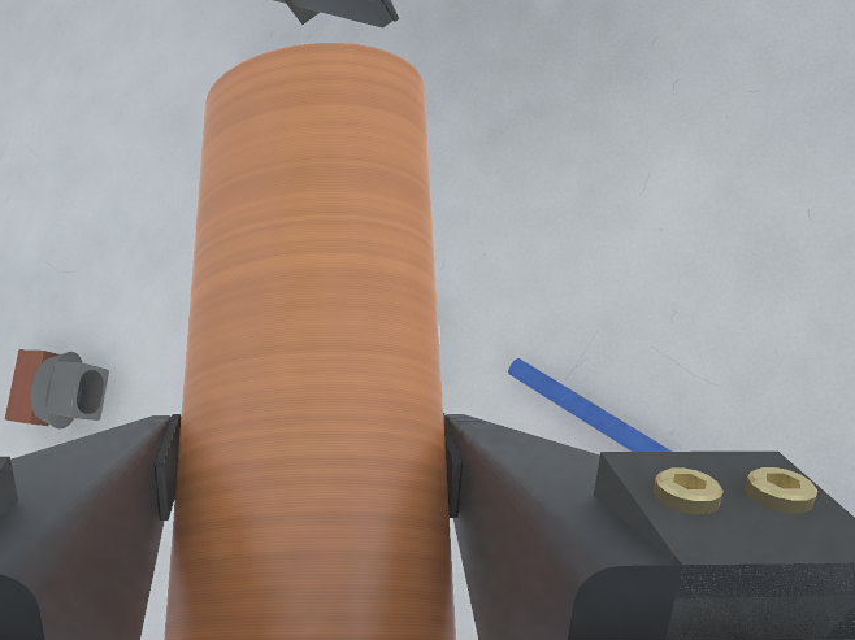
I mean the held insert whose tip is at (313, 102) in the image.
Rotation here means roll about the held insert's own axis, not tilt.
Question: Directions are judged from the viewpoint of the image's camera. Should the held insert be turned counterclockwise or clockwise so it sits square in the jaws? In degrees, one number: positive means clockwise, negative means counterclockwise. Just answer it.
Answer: 14
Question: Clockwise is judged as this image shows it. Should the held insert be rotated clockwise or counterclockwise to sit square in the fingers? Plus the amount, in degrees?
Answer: 14° clockwise
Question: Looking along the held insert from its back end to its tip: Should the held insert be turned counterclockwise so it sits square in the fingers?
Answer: no
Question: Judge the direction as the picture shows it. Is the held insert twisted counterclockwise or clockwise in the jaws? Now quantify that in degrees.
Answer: 14° counterclockwise
